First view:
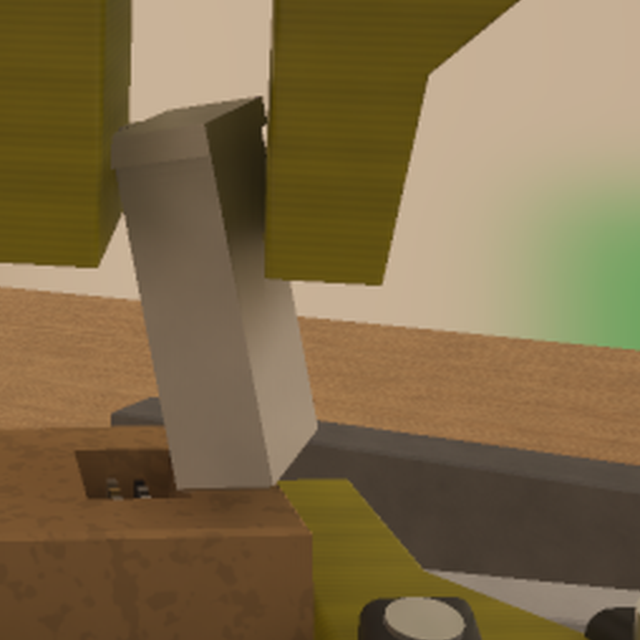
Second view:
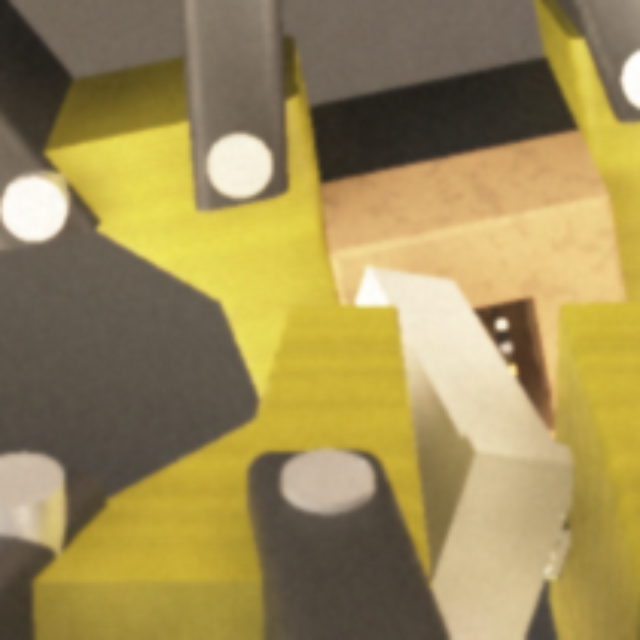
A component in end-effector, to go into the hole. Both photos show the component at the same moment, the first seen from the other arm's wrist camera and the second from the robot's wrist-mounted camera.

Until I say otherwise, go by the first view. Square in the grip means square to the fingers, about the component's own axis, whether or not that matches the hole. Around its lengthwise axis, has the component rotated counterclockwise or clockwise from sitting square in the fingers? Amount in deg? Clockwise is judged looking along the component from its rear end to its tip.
clockwise, 17 degrees
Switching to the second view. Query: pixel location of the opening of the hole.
[498, 373]
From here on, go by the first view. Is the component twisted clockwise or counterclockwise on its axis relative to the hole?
clockwise
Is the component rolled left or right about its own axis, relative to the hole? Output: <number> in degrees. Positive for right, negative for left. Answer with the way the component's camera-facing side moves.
-28
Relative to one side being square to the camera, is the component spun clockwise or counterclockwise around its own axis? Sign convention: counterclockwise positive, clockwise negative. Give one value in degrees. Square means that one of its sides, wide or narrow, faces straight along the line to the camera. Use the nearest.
-21
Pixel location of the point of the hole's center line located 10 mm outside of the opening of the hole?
[128, 332]
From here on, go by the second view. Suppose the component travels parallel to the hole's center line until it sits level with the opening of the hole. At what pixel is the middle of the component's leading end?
[383, 322]
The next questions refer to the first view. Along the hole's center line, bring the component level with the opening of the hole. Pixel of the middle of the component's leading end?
[250, 498]
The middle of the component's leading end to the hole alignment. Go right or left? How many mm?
left, 8.2 mm
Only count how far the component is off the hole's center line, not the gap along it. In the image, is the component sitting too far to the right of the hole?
Yes
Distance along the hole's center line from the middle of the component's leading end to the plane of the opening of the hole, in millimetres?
2.5 mm
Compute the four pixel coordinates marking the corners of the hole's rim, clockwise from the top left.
[73, 450], [168, 448], [192, 497], [87, 499]
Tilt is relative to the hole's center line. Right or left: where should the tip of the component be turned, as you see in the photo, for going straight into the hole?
left
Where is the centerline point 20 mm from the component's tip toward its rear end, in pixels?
[194, 168]
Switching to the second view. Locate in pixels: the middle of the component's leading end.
[387, 341]
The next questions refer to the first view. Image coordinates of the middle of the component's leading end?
[250, 462]
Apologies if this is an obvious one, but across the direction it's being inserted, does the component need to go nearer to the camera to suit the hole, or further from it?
further
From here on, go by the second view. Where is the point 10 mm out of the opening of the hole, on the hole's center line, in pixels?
[522, 459]
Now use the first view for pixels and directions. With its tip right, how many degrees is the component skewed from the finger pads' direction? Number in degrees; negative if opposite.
13
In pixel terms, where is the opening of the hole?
[130, 472]
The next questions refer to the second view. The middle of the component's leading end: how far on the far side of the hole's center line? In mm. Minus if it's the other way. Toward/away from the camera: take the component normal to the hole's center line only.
-6.4
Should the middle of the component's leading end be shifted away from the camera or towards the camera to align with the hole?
away
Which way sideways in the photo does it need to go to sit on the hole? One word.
right
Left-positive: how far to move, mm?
-7.3 mm
